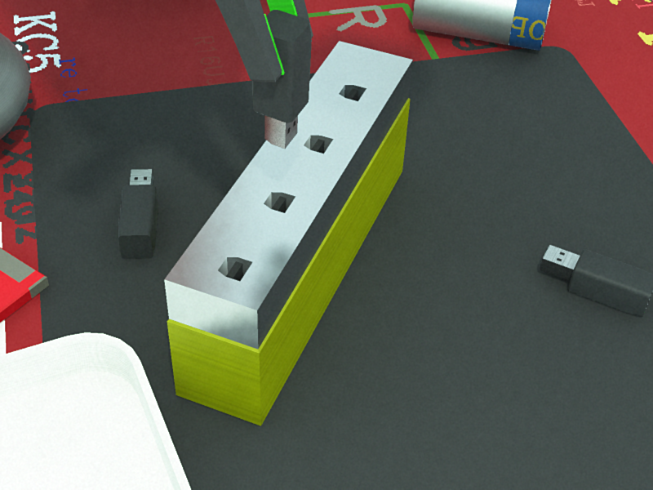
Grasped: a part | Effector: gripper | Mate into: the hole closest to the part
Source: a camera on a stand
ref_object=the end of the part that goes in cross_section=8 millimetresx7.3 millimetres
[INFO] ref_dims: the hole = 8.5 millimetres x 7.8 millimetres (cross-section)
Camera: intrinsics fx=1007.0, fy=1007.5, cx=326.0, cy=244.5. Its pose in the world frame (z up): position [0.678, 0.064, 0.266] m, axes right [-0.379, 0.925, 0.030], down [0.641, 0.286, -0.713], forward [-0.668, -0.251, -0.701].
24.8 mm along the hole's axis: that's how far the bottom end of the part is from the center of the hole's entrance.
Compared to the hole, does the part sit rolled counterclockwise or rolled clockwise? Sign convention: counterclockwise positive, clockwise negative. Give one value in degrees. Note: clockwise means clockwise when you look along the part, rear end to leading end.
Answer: -3
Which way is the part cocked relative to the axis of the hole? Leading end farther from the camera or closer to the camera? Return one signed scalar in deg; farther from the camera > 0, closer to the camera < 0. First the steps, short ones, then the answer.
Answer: If it were straight, the part would be seen about 52° from end-on
It's seen about 49° from end-on
Its rear end leans 52 - 49 = 3° closer to the camera, so its leading end points farther from the camera
Answer: 3
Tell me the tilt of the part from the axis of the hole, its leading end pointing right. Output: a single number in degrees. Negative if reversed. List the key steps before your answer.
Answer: Leading end at [280, 137]
30 mm back along its center line: [282, 54]
If it were straight, that would be at [279, 51]
The difference has a component of 2.2 px right
At about 3.66 px/mm, that's 2.2 / 3.66 = 0.6 mm
Its rear end leans asin(0.6 / 30) = 1° that way, so its leading end points left
Answer: -1
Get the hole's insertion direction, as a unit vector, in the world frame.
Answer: [0.00, 0.00, -1.00]
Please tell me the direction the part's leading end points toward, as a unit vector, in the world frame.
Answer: [-0.03, -0.04, -1.00]
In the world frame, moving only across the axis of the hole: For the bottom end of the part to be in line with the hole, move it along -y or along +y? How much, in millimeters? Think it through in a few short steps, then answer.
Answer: Move right ≈ -0.4 mm, along [-0.41, 0.91, 0.00]
Move farther from the camera ≈ -0.5 mm, along [-0.91, -0.41, 0.00]
y: -0.4 × 0.91 + -0.5 × -0.41 = -0.2 mm
Answer: 0.2 mm -y
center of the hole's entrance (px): [278, 201]
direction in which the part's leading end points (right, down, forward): [-0.05, 0.68, 0.73]
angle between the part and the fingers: 20°
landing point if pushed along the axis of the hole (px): [280, 200]
